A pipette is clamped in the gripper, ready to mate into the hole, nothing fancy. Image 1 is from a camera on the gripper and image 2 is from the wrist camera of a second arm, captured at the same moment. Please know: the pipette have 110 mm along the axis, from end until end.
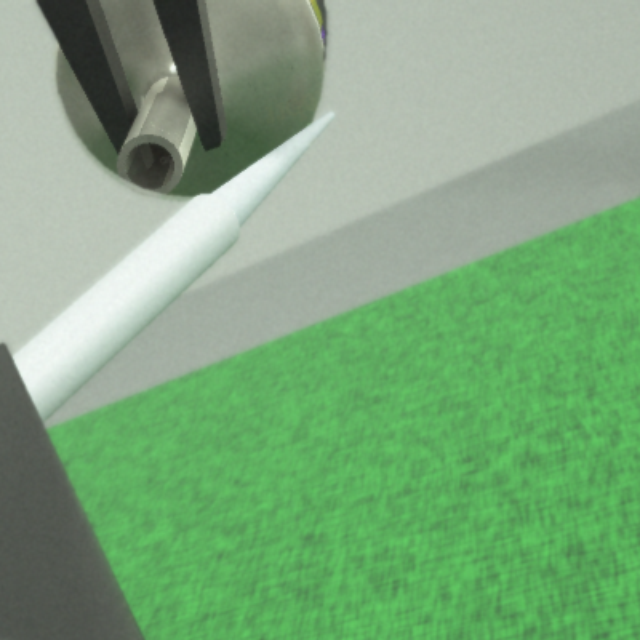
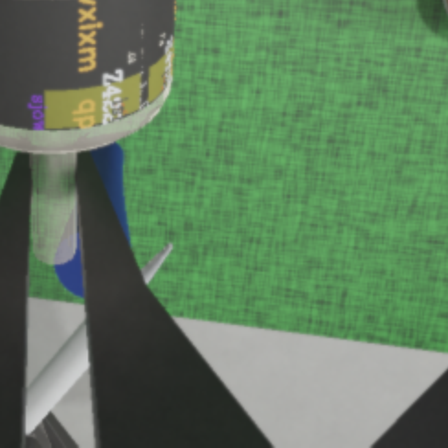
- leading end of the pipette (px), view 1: x=331, y=115
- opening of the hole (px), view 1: x=149, y=166
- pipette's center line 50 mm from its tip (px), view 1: x=148, y=280
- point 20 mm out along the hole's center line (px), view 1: x=132, y=211
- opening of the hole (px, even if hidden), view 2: x=54, y=248
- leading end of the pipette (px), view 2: x=170, y=245
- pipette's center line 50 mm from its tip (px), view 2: x=73, y=357
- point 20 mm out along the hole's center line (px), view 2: x=55, y=305
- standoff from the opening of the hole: 1 mm
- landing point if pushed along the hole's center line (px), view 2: x=170, y=243
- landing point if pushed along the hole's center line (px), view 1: x=331, y=114

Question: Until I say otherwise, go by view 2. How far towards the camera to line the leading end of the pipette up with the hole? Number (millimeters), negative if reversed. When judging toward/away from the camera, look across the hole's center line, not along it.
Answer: 4

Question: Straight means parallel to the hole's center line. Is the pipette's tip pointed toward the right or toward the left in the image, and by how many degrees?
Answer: Toward the right, 31°

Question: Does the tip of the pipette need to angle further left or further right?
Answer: Further left

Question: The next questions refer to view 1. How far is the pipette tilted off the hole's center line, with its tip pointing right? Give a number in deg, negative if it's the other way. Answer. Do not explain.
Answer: 25
